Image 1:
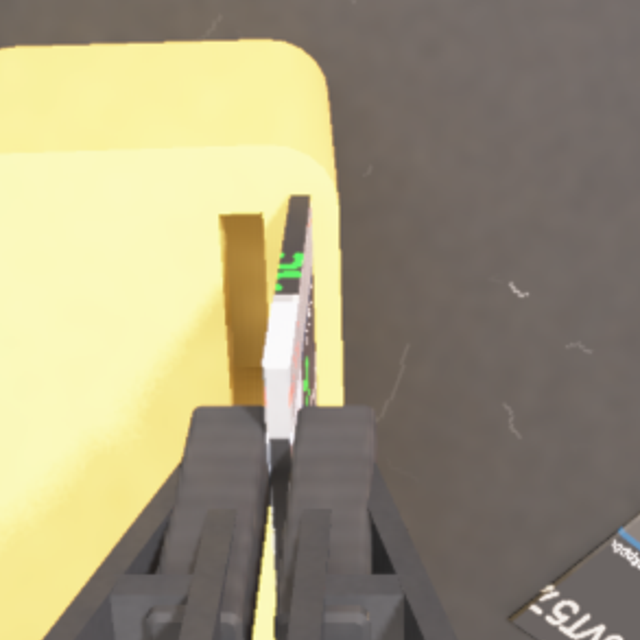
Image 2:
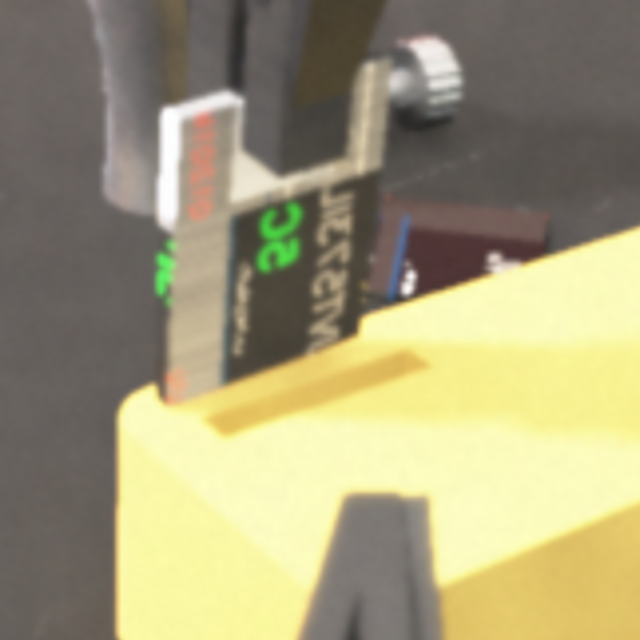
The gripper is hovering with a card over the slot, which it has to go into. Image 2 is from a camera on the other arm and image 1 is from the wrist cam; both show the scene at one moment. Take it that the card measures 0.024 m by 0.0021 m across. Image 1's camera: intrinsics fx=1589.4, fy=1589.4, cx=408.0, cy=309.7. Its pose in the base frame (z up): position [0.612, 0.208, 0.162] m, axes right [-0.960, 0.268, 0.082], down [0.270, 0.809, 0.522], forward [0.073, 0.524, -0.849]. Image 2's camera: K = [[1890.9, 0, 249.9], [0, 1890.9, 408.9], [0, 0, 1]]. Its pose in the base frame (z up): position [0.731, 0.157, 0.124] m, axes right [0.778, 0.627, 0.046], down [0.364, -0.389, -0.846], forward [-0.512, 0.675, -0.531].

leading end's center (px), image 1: (304, 303)
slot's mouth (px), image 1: (247, 328)
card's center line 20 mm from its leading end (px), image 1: (291, 412)
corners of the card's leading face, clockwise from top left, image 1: (289, 193), (311, 193), (318, 405), (298, 405)
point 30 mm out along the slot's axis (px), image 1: (246, 517)
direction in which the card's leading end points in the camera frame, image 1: [0.00, -0.48, 0.87]
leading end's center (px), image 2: (260, 368)
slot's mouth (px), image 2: (319, 392)
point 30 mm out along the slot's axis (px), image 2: (341, 111)
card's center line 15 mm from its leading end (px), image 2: (270, 241)
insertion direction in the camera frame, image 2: [-0.05, 0.85, 0.53]
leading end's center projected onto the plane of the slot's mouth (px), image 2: (260, 374)
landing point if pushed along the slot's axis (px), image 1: (304, 299)
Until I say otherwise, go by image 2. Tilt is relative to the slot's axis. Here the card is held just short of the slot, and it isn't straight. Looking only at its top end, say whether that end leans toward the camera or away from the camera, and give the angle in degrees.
Toward the camera, 5°
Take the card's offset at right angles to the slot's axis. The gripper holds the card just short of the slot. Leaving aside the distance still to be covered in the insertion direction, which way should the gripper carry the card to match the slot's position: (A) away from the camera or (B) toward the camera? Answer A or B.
B
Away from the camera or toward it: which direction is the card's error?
Away from the camera.
